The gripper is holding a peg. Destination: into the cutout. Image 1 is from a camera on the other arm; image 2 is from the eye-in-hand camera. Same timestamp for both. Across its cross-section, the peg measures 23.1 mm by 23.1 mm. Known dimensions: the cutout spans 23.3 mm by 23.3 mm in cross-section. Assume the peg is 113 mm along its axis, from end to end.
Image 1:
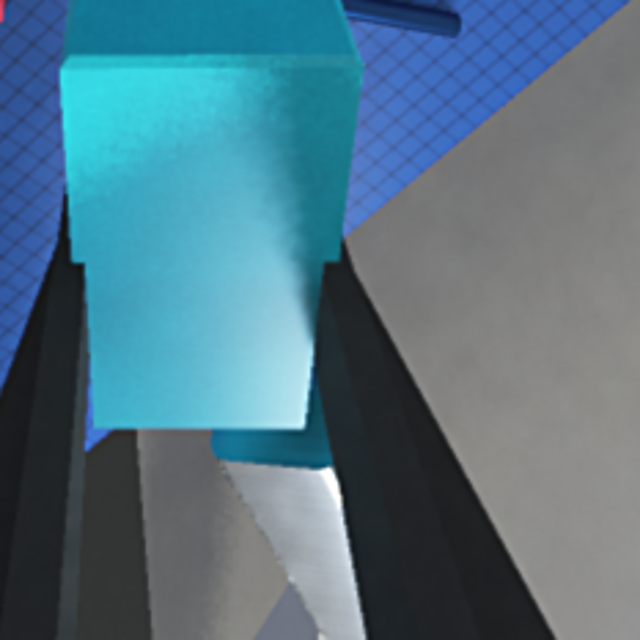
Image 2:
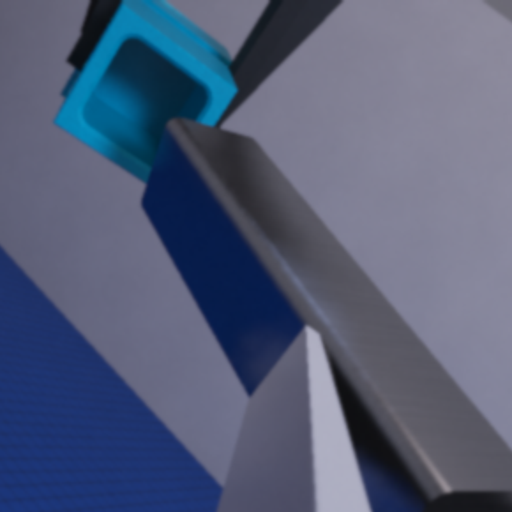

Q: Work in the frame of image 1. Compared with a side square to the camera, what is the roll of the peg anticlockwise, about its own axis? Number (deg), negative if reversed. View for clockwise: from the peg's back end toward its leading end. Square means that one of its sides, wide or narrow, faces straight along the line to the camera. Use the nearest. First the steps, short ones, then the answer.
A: Across its leading end, its midline runs from [218, 389] to [342, 398]
Square to the camera, that would run from [223, 429] to [332, 358]
So it's rolled about 35° anticlockwise
Answer: 35

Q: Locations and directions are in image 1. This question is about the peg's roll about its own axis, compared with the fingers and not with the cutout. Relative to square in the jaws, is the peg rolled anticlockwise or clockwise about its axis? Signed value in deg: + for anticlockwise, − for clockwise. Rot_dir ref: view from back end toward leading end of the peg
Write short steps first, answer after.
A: Across its leading end, its midline runs from [218, 389] to [342, 398]
Square in the fingers, that would run from [217, 407] to [340, 380]
So it's rolled about 15° anticlockwise
Answer: 15

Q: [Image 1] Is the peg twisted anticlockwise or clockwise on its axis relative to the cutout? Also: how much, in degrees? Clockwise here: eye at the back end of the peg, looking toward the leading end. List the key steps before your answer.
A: Across its leading end, its midline runs from [218, 389] to [342, 398]
Matched to the cutout, that would run from [217, 407] to [340, 379]
So it's rolled about 15° anticlockwise
Answer: 15° anticlockwise

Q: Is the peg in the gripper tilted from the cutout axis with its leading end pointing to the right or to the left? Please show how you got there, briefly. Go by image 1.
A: Leading end at [278, 393]
30 mm back along its center line: [323, 480]
If it were straight, that would be at [269, 489]
The difference has a component of 54.1 px to the right
At about 5.3 px/mm, that's 54.1 / 5.3 = 10.2 mm
Its back end leans asin(10.2 / 30) = 20° that way, so its leading end points to the left
Answer: Left

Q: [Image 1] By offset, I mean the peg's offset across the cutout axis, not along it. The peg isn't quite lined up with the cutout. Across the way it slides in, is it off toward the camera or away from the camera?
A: away

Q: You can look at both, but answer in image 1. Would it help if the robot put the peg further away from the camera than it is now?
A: No

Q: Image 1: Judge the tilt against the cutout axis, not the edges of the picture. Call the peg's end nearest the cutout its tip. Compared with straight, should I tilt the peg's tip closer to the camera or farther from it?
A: Farther from the camera.

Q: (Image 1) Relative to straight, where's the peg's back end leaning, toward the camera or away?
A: It's leaning away from the camera.

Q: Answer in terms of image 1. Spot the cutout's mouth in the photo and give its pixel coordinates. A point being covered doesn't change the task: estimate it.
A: [192, 329]

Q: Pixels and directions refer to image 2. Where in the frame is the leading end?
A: [200, 175]

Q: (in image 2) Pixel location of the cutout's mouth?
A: [145, 106]

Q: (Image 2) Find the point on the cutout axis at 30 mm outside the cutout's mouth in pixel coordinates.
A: [143, 134]

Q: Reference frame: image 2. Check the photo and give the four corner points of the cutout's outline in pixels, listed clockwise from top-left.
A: [128, 31], [213, 94], [161, 175], [76, 118]

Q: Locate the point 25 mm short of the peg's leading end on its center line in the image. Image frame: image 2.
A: [238, 231]

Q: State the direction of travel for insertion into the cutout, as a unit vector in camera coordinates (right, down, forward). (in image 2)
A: [-0.14, -0.51, 0.85]

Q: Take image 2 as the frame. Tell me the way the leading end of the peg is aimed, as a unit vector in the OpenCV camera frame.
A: [-0.40, -0.65, 0.65]

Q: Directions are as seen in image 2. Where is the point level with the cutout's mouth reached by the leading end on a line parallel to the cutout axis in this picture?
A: [196, 153]

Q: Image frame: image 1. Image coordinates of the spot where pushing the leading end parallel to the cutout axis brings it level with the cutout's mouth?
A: [285, 317]
